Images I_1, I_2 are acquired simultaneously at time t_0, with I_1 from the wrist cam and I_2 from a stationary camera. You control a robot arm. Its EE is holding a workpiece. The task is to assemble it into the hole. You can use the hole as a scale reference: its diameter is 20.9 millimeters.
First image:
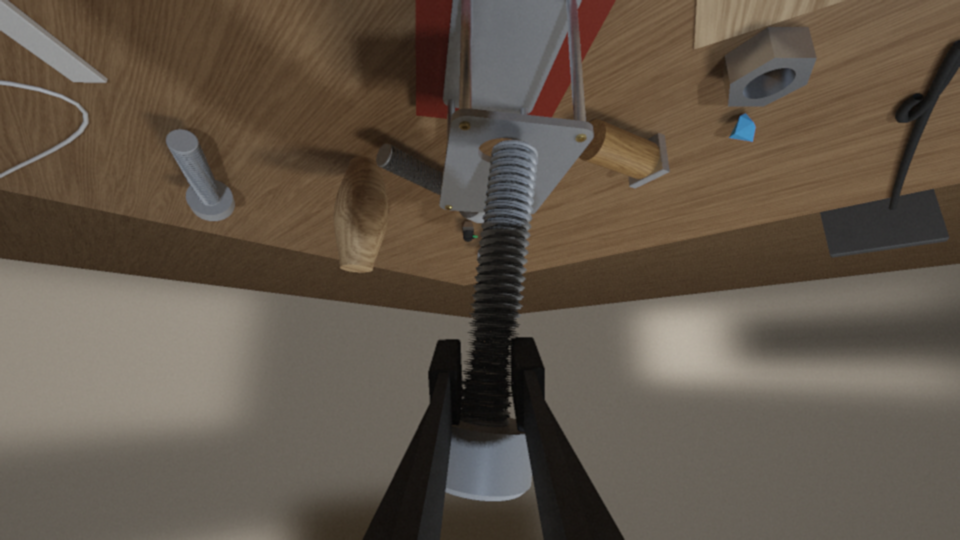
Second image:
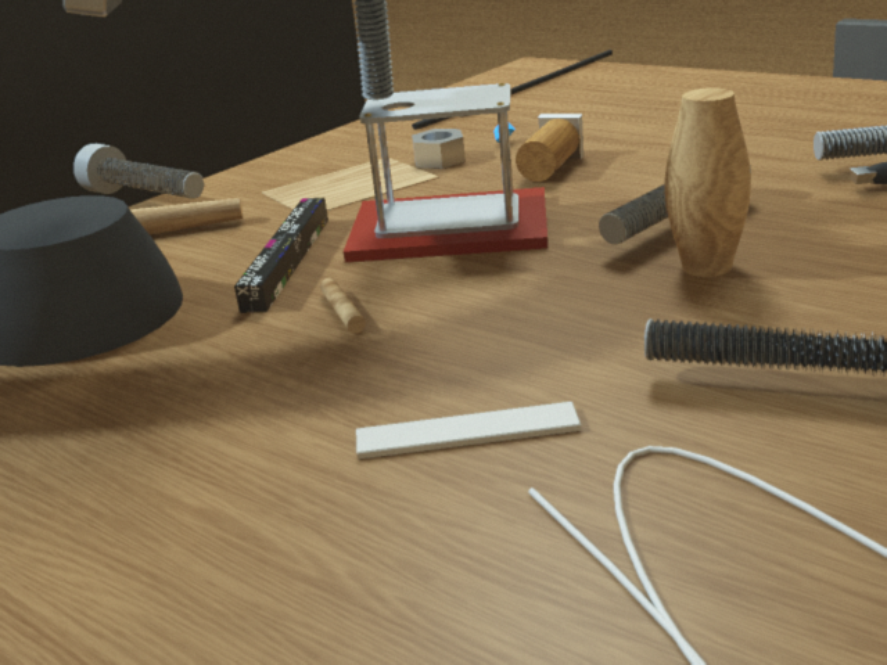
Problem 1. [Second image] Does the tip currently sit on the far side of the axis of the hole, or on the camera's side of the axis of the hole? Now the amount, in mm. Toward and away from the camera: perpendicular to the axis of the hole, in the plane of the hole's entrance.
far side, 5.0 mm

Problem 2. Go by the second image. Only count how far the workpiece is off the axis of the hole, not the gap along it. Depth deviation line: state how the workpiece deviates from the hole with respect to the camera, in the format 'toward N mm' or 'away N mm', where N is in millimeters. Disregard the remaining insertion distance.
away 5.0 mm

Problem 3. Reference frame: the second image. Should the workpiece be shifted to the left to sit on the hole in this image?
No

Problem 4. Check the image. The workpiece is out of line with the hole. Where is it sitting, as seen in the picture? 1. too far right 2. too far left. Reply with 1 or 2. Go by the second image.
2

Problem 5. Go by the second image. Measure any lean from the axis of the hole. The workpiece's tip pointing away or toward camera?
away

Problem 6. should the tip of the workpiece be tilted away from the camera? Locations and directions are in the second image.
no

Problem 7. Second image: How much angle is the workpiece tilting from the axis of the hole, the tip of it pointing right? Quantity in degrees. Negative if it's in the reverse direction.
-2.4
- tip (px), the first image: [515, 151]
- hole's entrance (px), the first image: [500, 151]
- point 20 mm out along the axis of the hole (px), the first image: [501, 192]
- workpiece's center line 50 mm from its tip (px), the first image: [501, 268]
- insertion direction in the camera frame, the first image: [0.00, -0.97, 0.25]
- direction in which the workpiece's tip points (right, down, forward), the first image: [0.13, -0.97, 0.21]
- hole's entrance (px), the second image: [398, 106]
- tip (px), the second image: [378, 95]
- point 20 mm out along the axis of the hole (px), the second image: [394, 74]
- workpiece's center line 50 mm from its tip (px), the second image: [371, 15]
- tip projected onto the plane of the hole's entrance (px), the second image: [379, 106]
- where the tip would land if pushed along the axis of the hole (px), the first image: [514, 136]

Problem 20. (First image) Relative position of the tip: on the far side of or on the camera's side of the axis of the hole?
camera's side
